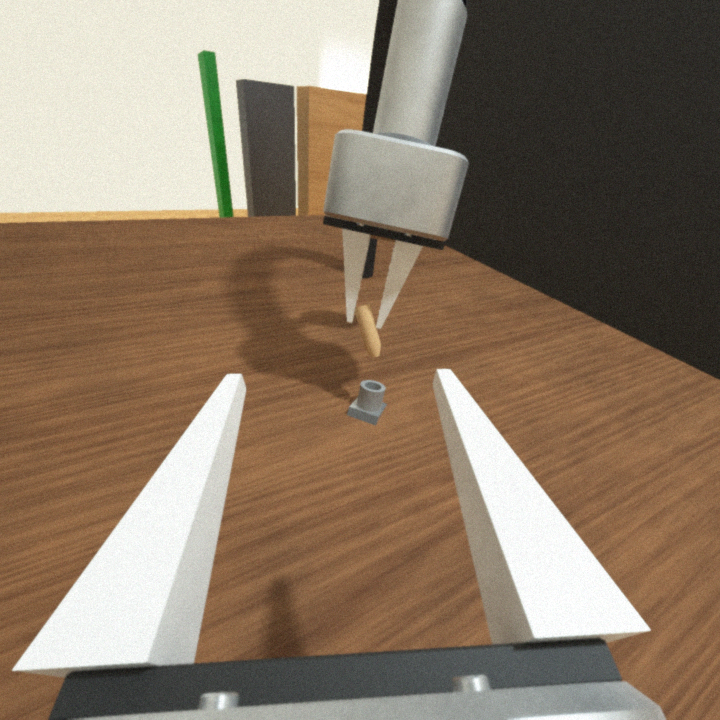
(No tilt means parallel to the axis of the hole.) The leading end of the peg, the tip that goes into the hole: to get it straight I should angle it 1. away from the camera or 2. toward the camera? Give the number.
1

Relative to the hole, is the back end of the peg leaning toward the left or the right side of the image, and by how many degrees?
Toward the left side, 27.1 degrees

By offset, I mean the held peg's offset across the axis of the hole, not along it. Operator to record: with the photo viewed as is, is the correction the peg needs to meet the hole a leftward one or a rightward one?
Rightward

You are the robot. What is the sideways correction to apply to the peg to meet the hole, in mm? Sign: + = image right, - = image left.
+3.1 mm

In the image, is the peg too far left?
Yes

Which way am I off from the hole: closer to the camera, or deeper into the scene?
Closer to the camera.

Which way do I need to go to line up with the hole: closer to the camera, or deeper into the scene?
Deeper into the scene.
